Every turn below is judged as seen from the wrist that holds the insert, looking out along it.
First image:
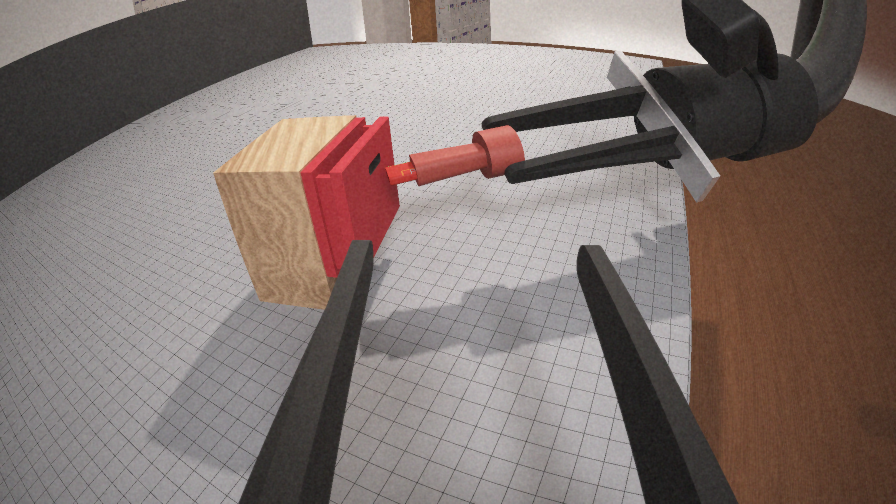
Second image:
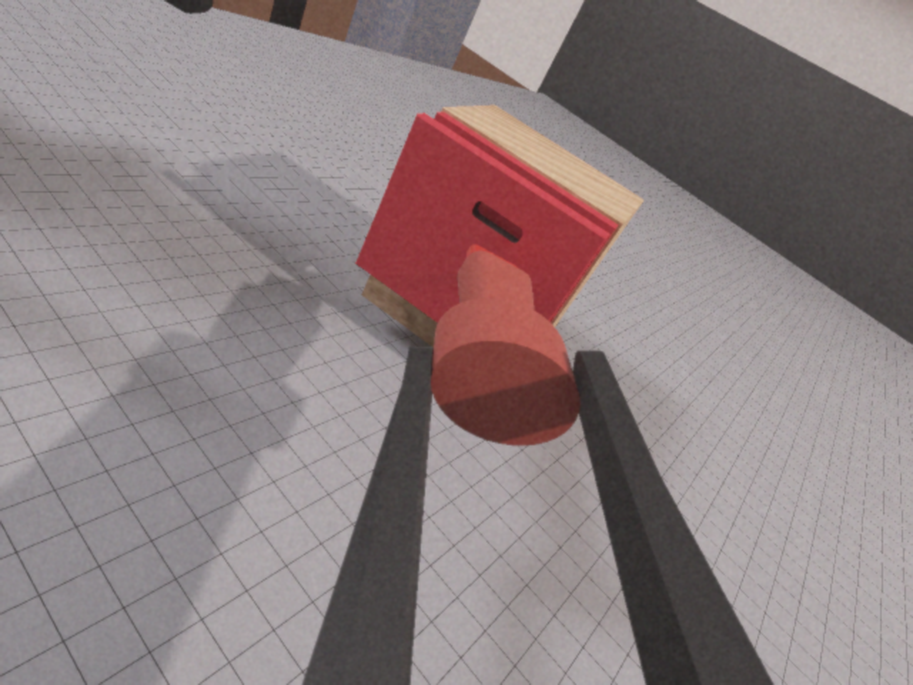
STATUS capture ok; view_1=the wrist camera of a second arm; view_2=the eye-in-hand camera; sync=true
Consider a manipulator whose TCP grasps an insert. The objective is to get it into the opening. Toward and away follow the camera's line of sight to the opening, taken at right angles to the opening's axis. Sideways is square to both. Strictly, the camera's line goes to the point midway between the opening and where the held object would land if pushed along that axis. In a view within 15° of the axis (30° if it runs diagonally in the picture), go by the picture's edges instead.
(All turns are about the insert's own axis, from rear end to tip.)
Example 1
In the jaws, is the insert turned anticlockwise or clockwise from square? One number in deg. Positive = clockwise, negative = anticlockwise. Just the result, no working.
28.4
